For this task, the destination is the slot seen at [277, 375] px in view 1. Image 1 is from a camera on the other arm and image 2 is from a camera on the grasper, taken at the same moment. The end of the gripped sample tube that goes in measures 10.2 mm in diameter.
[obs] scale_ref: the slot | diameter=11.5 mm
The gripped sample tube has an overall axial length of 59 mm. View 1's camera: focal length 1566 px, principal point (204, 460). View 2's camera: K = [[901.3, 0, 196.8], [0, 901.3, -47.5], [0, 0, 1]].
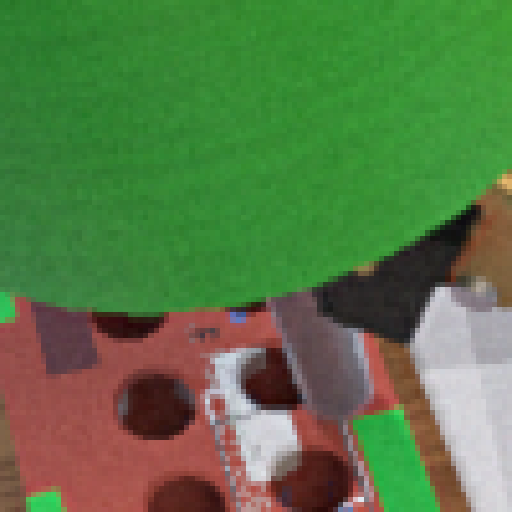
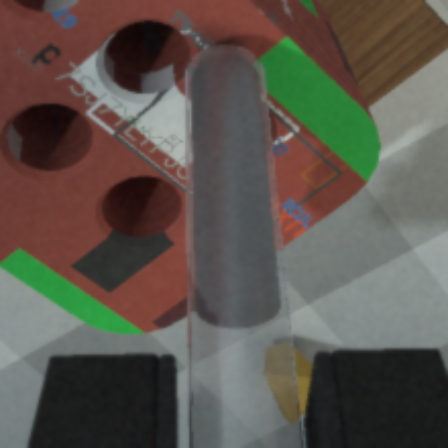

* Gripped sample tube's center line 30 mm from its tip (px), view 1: (308, 296)
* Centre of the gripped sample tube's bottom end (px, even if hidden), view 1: (338, 393)
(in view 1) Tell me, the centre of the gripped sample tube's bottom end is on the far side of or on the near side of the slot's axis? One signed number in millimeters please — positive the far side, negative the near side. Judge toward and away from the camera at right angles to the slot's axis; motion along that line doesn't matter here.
-4.3
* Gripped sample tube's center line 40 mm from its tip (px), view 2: (242, 380)
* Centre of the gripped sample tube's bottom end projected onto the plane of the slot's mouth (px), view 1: (338, 401)
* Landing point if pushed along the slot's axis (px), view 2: (222, 60)
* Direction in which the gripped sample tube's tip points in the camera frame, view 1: [0.20, 0.36, 0.91]
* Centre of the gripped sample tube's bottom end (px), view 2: (224, 70)
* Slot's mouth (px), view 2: (147, 62)
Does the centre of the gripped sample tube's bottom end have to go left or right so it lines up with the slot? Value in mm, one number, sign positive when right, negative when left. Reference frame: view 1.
-8.8
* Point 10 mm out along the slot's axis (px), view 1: (277, 335)
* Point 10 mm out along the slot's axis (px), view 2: (151, 109)
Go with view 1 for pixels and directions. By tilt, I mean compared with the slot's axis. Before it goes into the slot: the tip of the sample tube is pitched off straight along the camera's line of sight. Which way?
Away from the lens
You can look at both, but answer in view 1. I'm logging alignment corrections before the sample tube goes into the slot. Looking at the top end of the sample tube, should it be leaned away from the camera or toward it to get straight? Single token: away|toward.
away
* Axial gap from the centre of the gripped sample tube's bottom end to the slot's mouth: 2.3 mm
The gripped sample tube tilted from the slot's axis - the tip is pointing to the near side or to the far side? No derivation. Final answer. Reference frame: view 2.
Near side
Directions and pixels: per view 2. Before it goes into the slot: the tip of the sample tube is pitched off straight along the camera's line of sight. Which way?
Toward the lens
